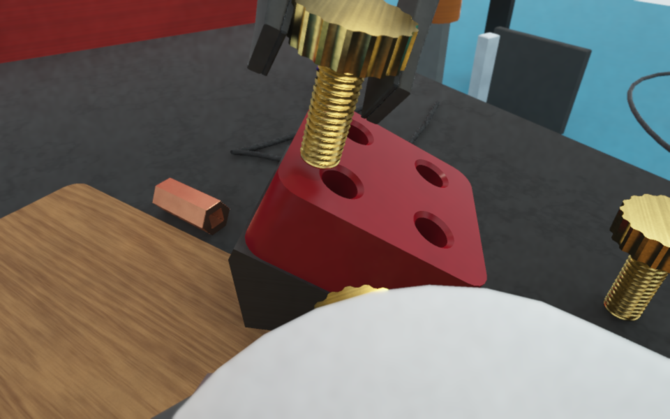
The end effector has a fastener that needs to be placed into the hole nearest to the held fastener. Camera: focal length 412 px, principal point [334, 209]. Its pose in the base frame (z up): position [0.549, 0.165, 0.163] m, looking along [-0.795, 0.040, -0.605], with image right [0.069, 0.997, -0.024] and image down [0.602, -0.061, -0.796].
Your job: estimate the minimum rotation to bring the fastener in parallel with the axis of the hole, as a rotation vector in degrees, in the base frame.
[-14, 1, 1]

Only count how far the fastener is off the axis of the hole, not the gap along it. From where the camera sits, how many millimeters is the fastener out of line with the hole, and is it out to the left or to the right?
12.2 mm, to the left

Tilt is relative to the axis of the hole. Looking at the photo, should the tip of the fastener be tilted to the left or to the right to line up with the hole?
To the left.

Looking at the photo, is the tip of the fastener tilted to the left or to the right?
To the right.

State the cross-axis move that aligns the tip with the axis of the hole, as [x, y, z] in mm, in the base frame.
[0.0, 11.4, -6.0]

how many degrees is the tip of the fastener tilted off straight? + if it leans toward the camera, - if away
-5°

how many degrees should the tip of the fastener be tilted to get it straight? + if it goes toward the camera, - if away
+5°

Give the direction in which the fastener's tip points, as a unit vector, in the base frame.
[-0.11, -0.24, -0.96]

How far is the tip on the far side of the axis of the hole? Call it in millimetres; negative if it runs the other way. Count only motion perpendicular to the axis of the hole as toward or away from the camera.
-4.3

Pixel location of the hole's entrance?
[342, 180]

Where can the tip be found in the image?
[319, 157]

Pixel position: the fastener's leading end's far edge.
[325, 148]

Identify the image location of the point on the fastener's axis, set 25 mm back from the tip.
[334, 98]

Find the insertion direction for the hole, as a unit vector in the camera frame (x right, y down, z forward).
[-0.45, 0.66, 0.60]

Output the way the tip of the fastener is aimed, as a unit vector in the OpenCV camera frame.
[-0.23, 0.72, 0.66]

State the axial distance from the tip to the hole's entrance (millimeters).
6.3 mm

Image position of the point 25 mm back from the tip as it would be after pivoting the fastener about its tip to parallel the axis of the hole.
[350, 104]

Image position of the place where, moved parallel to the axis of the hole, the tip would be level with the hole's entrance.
[312, 169]

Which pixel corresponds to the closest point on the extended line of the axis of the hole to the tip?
[349, 169]
